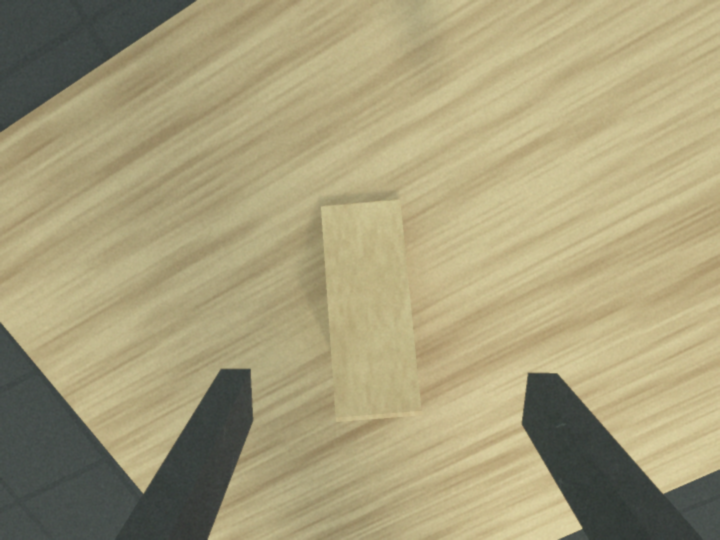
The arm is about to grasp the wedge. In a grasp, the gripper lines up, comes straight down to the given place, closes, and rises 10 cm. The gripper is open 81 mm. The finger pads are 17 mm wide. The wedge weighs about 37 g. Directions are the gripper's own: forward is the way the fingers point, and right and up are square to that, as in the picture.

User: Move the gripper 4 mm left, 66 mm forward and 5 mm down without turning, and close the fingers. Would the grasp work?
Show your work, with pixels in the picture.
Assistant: Open fingertips: (279, 323) and (461, 326)
Their height above the table: 12 mm
Way in: clear.
The fingers overlap it by 21 mm from their tips.
Width at the pads: 35 mm
Once gripped, the pads press on it about 5° from head-on.
Weight: about 37 g
Center of mass: (371, 325), 1 mm horizontally from the middle of where it's gripped
The pads can hold that.
Answer: Yes.

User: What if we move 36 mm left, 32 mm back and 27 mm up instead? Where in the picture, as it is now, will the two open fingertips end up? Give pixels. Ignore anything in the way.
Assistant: (44, 356) and (421, 362)

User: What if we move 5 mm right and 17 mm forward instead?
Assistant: (278, 366) and (519, 370)
